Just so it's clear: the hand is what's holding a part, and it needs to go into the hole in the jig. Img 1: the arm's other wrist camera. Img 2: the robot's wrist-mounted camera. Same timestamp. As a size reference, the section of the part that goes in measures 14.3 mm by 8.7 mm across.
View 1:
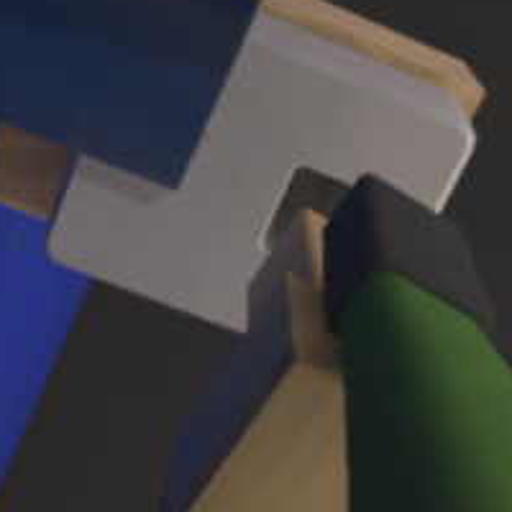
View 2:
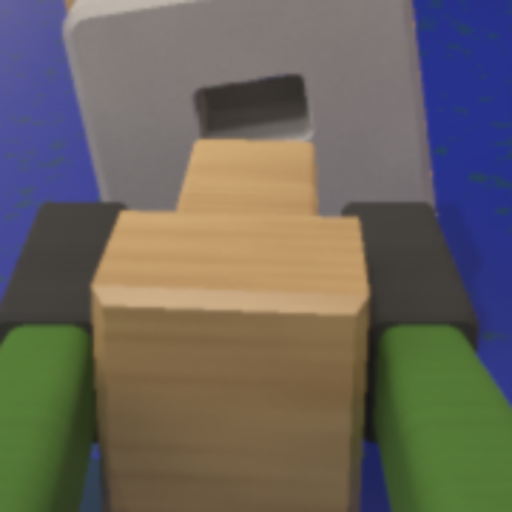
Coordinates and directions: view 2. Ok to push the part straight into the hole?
No. Tilt the part's back end 4 degrees right and 3 degrees away from the camera, pivoting on its tip. Twist it 10 degrees counterclockwise, as seen from its back end. Shift the part 0.8 mm towards the camera. Then guide it straight in.

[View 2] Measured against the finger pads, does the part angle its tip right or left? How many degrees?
4 degrees right
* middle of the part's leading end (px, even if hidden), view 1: (300, 261)
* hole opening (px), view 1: (305, 218)
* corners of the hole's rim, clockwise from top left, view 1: (297, 164), (354, 187), (314, 270), (258, 248)
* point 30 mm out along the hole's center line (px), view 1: (303, 324)
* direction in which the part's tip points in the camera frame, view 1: [-0.07, -0.28, 0.96]
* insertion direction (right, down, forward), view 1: [0.00, -0.31, 0.95]
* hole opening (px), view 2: (253, 114)
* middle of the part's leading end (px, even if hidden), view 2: (254, 171)
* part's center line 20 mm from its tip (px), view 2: (245, 254)
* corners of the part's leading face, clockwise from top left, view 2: (203, 143), (307, 146), (305, 198), (203, 195)
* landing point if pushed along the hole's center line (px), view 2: (252, 120)
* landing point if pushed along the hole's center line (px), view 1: (301, 214)
